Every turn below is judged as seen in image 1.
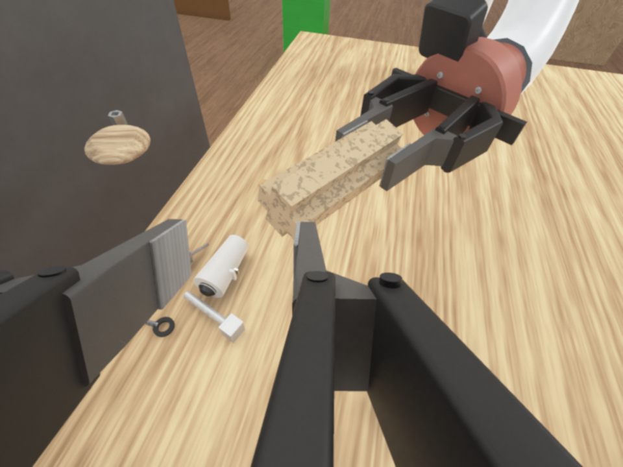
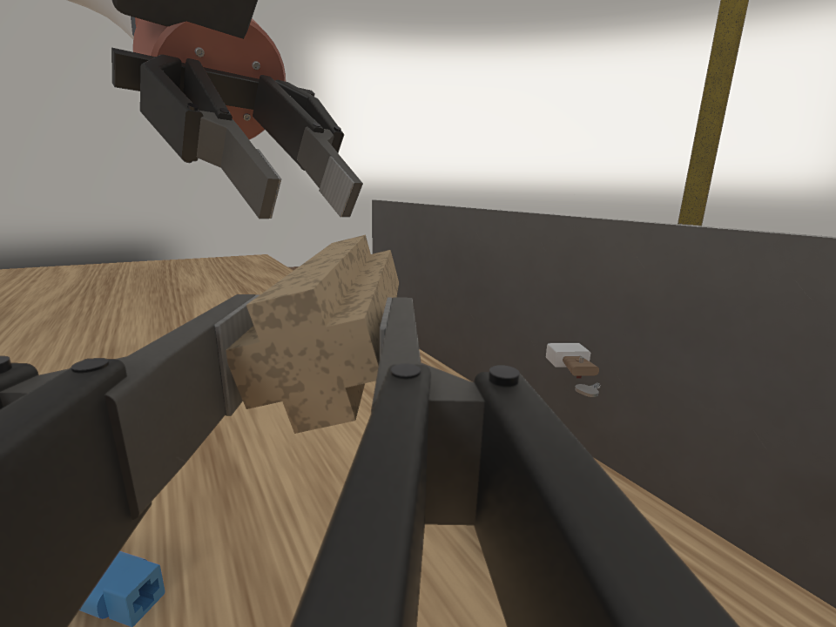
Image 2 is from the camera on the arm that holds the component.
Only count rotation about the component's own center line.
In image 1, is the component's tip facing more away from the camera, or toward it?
toward
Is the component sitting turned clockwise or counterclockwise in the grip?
clockwise
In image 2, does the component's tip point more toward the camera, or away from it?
away
